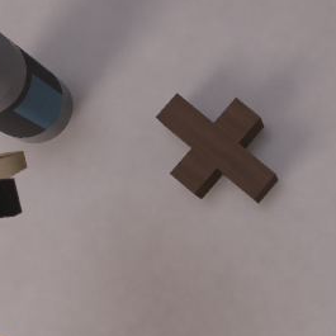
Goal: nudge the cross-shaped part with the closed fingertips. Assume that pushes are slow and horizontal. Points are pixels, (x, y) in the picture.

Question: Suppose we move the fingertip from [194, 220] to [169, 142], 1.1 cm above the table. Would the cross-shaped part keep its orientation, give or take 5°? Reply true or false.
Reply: false
